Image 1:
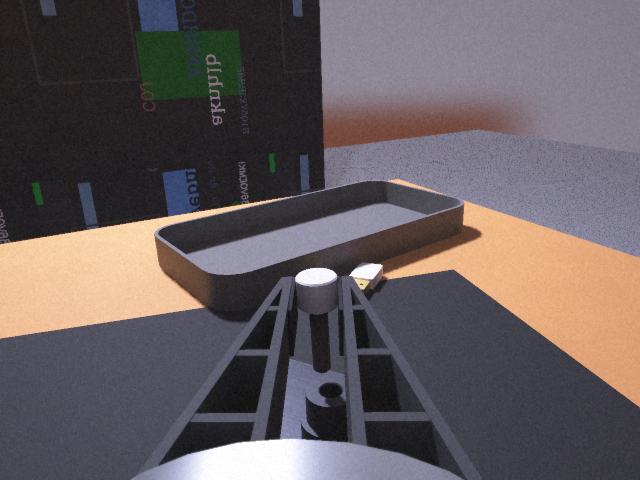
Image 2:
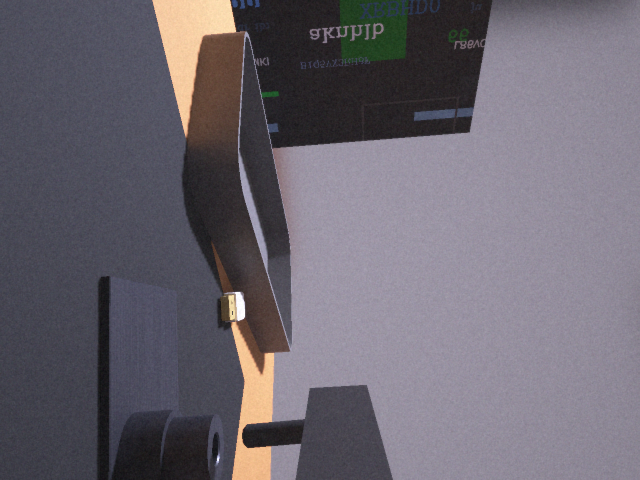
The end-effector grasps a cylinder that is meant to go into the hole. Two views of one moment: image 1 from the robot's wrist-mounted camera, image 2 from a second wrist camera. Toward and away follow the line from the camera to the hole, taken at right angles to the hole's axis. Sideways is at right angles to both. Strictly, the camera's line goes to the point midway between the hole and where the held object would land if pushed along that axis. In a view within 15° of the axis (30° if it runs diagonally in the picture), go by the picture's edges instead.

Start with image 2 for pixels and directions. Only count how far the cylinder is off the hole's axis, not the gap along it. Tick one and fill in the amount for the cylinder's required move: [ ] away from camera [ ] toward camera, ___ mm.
Away from camera, 1.0 mm

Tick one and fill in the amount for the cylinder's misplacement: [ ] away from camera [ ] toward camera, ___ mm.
Toward camera, 1.0 mm

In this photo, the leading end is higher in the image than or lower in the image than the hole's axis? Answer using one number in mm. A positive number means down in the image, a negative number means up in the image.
-2.6

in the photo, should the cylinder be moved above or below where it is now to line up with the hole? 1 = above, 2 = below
2
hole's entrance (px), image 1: (330, 390)
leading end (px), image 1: (322, 369)
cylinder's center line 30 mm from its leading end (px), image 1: (316, 288)
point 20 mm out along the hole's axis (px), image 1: (329, 338)
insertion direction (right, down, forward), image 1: [0.03, 0.94, 0.35]
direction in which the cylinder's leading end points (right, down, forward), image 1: [0.06, 0.94, 0.35]
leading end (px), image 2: (243, 436)
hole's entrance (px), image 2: (216, 449)
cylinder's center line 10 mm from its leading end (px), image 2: (281, 433)
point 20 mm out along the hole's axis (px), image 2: (292, 444)
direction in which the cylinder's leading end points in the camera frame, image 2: [-0.99, 0.10, 0.03]
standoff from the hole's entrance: 7.4 mm
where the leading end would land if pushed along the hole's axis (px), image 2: (215, 438)
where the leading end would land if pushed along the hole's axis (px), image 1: (322, 388)

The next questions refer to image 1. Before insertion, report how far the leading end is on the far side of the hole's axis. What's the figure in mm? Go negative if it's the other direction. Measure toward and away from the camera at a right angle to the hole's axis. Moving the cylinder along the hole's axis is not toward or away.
0.9

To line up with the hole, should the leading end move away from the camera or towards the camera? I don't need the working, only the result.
towards
